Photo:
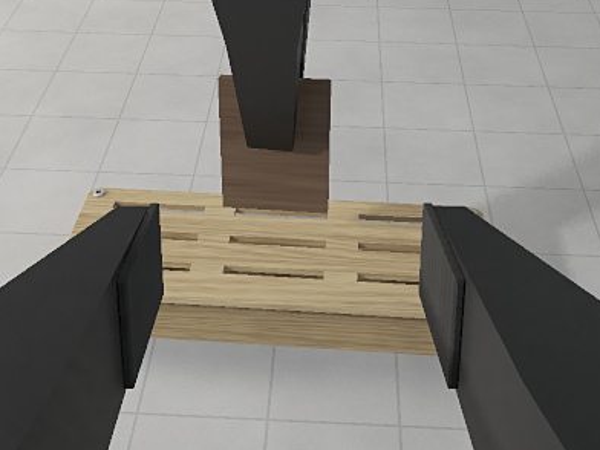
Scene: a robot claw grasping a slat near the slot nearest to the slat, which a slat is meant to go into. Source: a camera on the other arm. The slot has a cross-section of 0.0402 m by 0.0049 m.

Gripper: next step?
Tilt the slat's top 11° towards the camera, pivoting on its leading end. Roll it 3° counterclockwise, as seen from its top. Shift the slat 0.0012 m left and 0.0020 m towards the camera. Then guide it straight in.
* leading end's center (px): x=275, y=207
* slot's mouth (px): x=273, y=272
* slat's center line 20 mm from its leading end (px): x=275, y=160
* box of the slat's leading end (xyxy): [222, 201, 328, 213]
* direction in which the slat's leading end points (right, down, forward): [0.00, 0.89, 0.45]
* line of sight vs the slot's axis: 46°
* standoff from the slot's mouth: 0.0316 m
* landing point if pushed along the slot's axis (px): x=276, y=268
